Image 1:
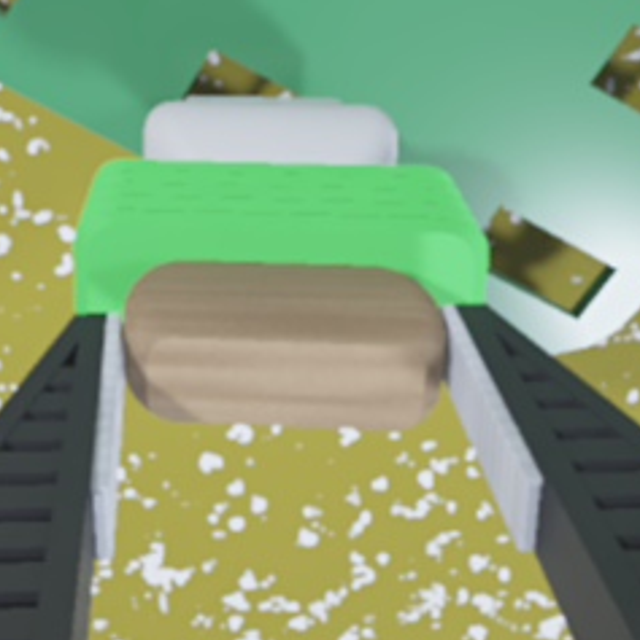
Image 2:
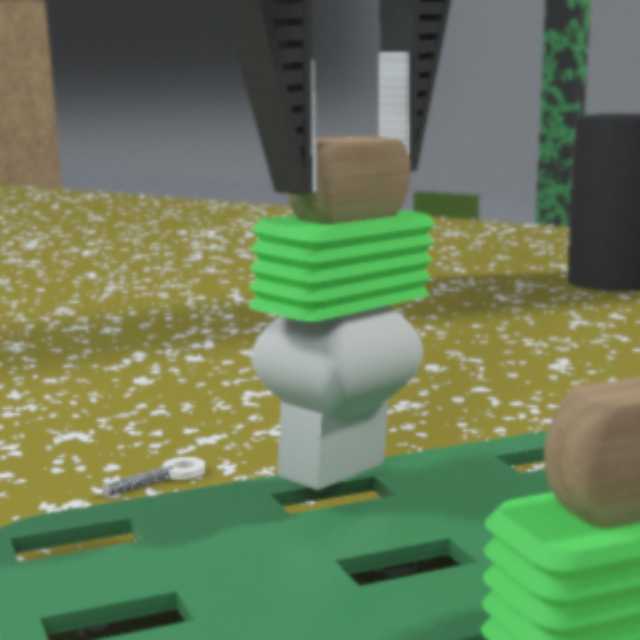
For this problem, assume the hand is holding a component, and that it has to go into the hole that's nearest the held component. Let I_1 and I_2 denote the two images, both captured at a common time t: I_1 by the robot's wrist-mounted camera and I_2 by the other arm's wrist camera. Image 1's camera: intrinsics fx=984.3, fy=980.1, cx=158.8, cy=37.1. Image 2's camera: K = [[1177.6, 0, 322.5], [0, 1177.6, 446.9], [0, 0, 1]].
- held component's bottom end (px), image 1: (262, 128)
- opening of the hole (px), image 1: (259, 113)
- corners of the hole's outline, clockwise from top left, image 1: (212, 48), (343, 119), (304, 177), (175, 108)
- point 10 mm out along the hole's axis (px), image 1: (264, 134)
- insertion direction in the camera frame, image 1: [0.01, -0.29, 0.96]
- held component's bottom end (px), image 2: (331, 470)
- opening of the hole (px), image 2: (333, 494)
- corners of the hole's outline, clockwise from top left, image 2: (270, 494), (373, 476), (396, 494), (289, 513)
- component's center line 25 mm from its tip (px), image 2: (337, 373)
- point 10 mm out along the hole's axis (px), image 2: (332, 457)
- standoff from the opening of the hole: 6.3 mm
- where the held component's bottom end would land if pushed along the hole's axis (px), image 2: (332, 494)
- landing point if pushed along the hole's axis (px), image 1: (259, 115)
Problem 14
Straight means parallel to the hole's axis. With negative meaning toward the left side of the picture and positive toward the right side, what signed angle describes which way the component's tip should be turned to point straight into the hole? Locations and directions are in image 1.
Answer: -3°
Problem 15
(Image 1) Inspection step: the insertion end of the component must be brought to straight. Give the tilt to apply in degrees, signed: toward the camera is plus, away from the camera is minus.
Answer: 4°
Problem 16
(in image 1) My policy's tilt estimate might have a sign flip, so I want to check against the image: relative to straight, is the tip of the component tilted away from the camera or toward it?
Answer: The tip is tilted away from the camera.
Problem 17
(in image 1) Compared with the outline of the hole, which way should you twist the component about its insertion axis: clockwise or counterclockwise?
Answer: Twist it clockwise.
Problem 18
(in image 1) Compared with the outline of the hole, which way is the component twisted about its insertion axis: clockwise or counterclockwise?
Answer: It's twisted counterclockwise.
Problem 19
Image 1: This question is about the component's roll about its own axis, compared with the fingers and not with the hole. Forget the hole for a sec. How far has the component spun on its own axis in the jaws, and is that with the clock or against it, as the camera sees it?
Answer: 2 degrees with the clock
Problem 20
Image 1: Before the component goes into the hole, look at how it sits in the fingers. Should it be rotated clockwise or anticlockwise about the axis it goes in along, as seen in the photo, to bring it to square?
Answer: It should be rotated anticlockwise.
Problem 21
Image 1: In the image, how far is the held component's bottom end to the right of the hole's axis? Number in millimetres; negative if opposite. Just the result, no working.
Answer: -0.1
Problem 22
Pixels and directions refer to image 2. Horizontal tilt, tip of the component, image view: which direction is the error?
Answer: Left
